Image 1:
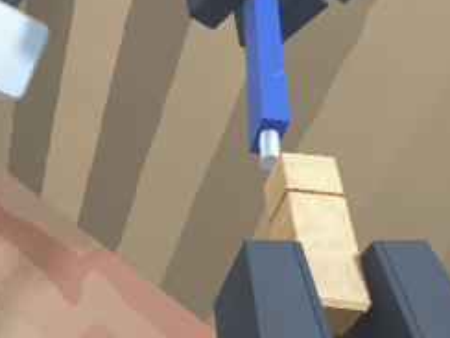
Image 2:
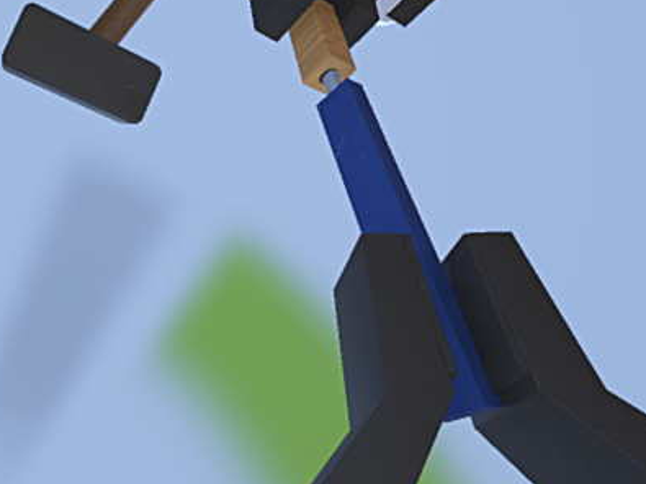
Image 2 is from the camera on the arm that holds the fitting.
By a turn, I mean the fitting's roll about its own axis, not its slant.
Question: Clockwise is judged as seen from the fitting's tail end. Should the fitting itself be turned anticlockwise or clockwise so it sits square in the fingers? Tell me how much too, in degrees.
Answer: anticlockwise, 32°

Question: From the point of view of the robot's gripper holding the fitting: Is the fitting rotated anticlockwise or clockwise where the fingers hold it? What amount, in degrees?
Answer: clockwise, 32°

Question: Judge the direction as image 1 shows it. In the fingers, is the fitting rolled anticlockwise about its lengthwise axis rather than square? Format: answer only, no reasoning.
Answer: yes

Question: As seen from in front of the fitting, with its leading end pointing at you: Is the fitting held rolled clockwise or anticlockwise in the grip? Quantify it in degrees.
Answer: anticlockwise, 32°
